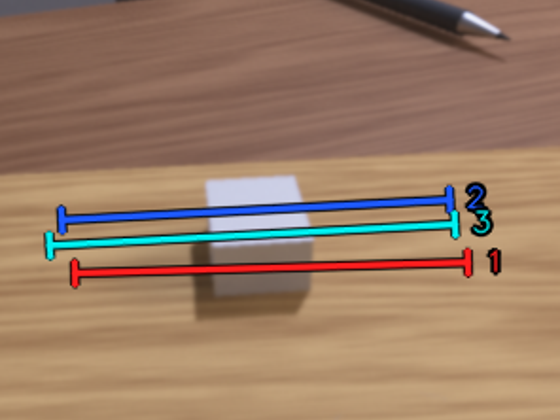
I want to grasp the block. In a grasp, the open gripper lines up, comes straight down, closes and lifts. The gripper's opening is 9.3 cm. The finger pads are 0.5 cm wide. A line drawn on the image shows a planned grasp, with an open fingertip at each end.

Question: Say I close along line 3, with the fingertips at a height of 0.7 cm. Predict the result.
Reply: It's held firmly, and lifts cleanly.
